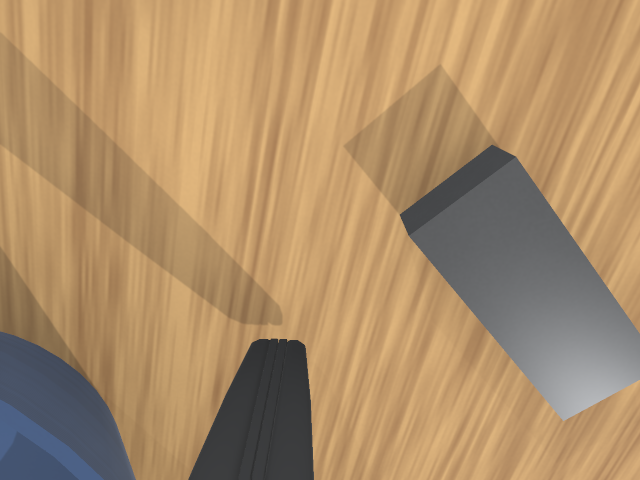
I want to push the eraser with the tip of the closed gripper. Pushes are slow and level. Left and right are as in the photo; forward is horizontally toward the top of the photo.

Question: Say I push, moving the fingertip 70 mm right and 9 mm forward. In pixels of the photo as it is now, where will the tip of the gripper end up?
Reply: (611, 315)

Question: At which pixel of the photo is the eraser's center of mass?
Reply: (529, 289)

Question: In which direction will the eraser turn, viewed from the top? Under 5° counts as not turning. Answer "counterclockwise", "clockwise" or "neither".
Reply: counterclockwise
